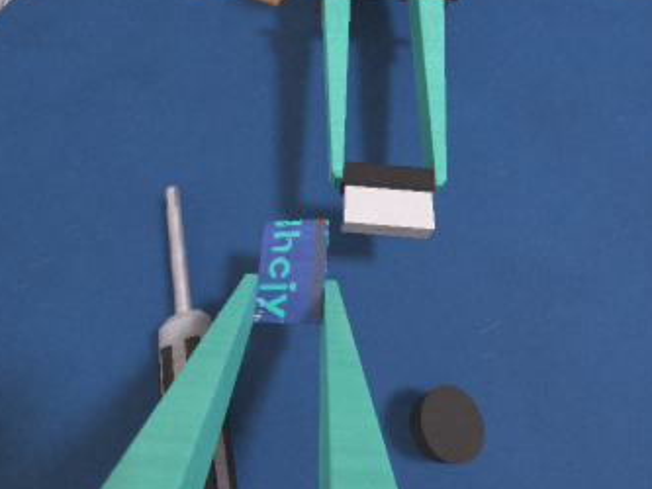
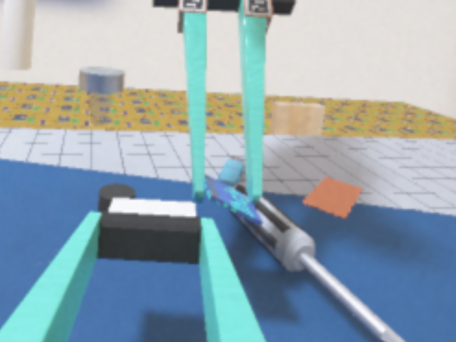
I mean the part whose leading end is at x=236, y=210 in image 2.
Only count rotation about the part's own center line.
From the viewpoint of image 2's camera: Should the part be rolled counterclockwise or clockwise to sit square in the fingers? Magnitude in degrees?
Counterclockwise, 24.5°
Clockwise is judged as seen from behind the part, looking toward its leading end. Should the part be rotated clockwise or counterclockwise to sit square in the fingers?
Clockwise
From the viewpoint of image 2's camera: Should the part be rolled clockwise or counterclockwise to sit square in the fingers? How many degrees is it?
Counterclockwise, 24.5°
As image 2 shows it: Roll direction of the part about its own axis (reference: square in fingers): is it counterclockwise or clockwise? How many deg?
Clockwise, 24.5°
